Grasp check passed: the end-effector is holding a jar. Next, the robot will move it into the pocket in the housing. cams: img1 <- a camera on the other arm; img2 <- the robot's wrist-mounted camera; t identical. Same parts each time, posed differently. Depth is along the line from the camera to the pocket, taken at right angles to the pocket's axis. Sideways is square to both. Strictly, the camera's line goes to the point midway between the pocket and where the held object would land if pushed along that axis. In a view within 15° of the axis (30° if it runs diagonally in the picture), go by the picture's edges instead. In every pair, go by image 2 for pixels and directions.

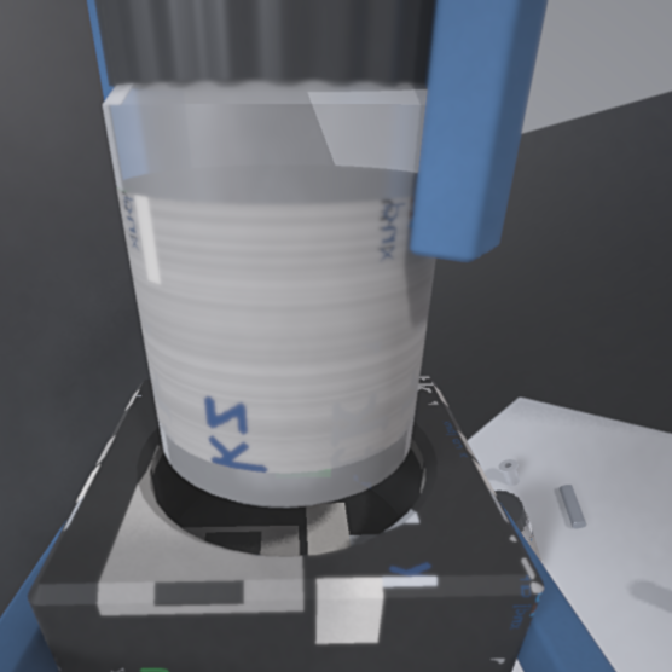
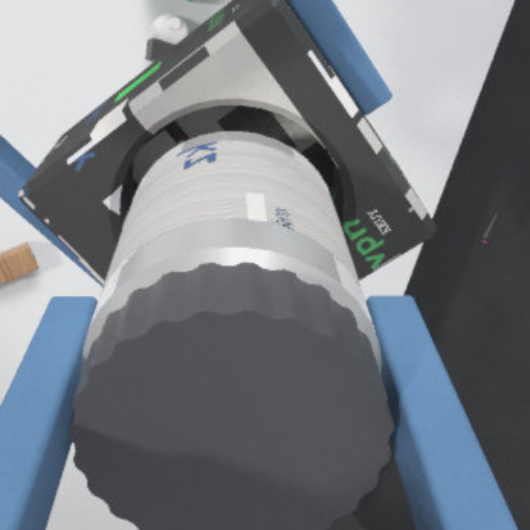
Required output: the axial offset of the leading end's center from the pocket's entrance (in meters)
0.0033

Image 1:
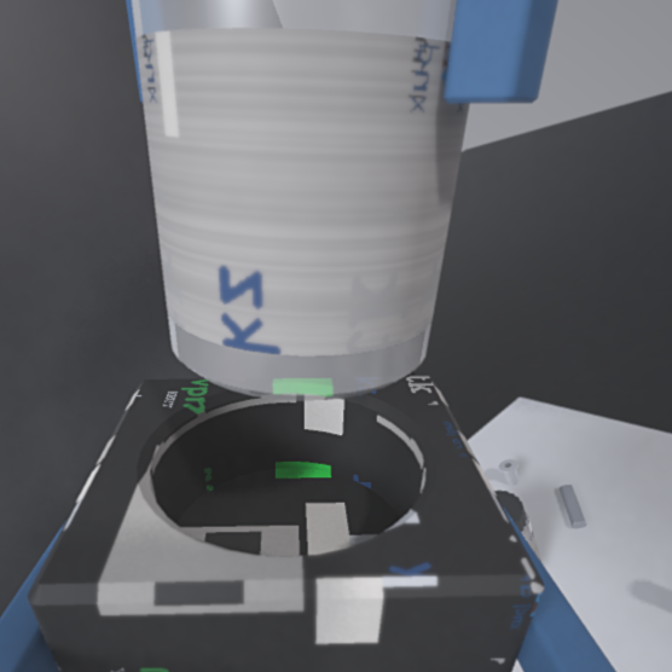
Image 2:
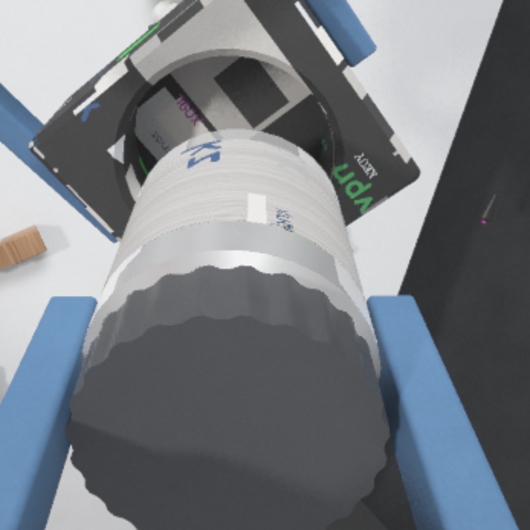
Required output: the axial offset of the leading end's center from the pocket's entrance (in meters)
0.0191

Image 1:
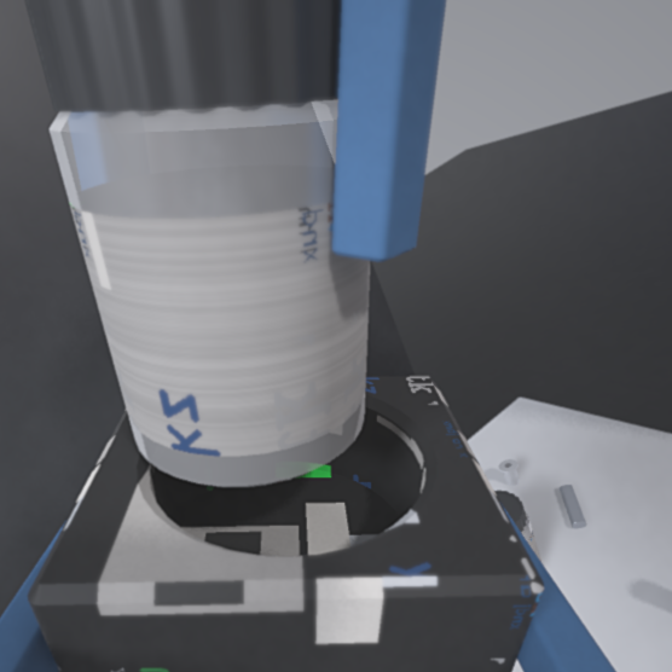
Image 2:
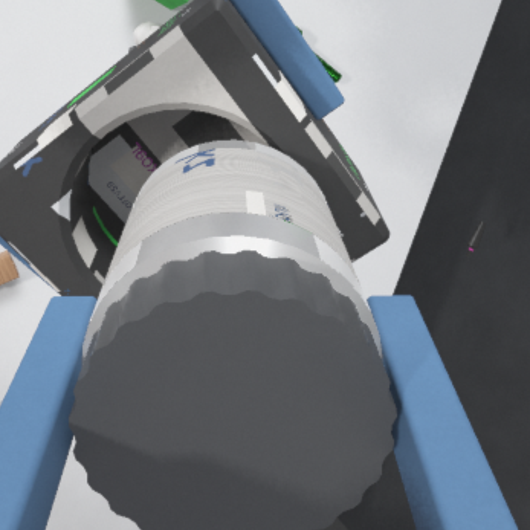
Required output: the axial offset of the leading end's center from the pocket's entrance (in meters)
0.0017

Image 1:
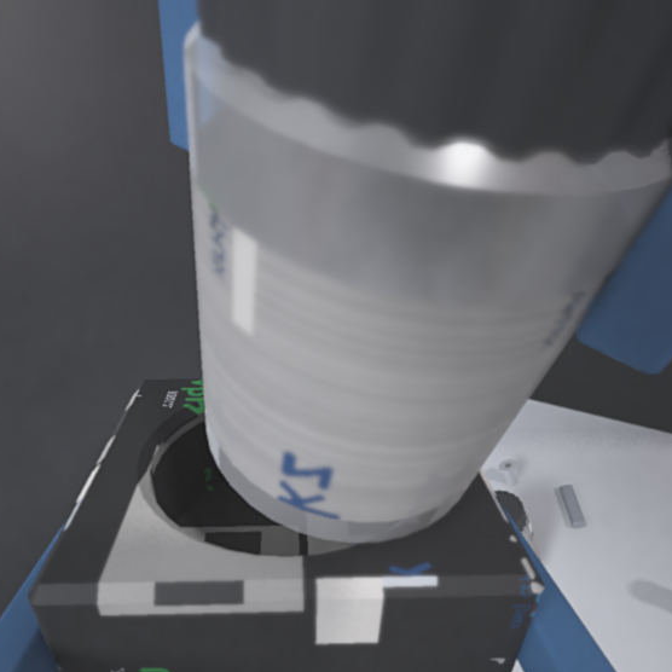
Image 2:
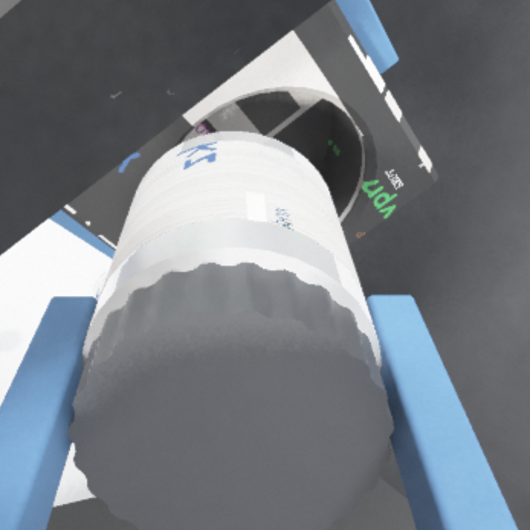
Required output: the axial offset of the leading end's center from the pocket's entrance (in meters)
0.0093

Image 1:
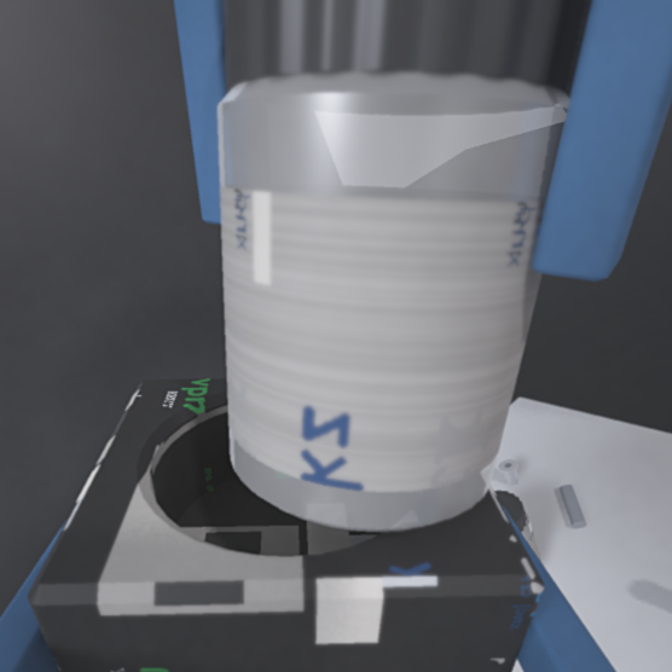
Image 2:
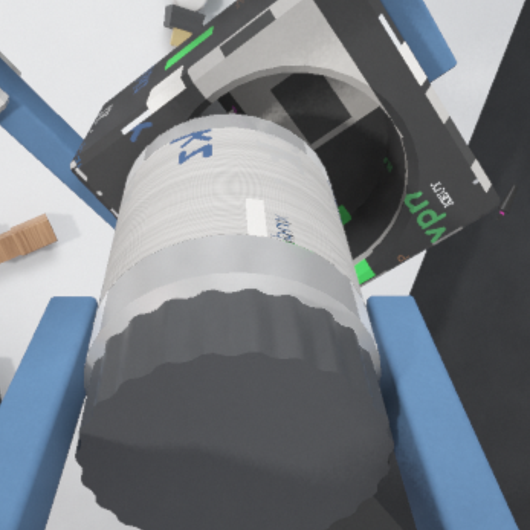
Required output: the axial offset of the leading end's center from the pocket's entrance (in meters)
0.0022
